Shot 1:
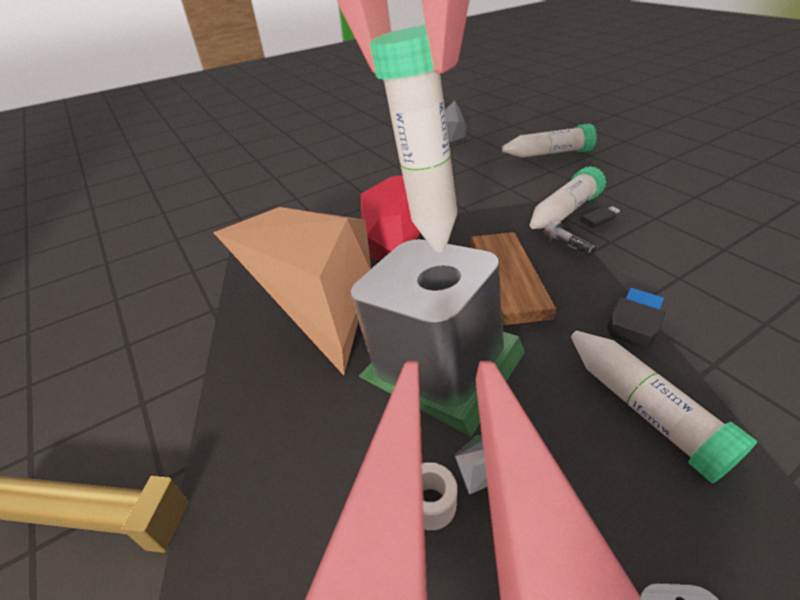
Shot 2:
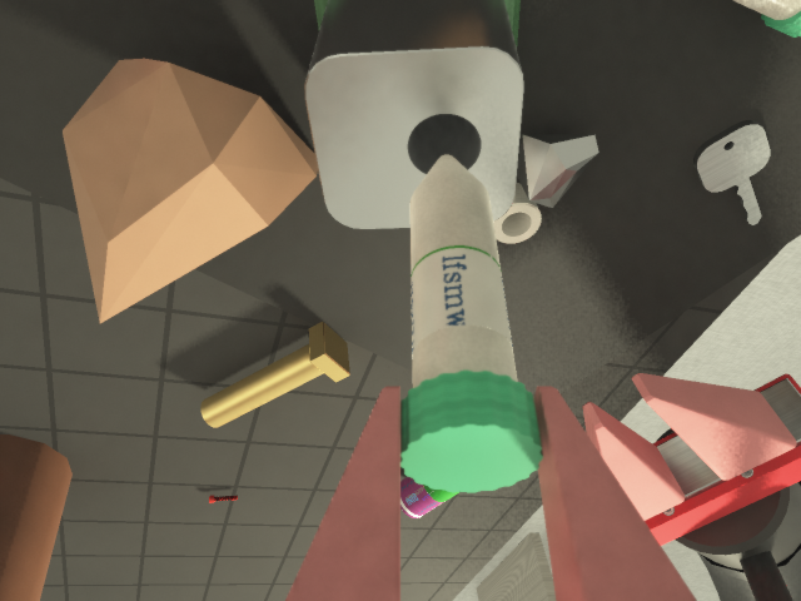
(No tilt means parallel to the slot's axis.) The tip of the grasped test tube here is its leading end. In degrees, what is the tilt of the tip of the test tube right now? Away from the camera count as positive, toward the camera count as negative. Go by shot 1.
+3°
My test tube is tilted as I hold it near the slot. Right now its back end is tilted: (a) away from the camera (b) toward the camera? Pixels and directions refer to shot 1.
b
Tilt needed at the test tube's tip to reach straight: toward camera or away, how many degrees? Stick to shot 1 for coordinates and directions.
Toward, 3°
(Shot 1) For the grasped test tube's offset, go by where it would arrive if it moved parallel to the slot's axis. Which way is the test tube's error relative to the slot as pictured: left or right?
Right
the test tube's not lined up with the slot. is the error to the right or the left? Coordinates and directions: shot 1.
to the right
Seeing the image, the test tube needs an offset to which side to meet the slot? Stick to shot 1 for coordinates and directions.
The left
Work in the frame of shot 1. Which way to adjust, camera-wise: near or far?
Near.
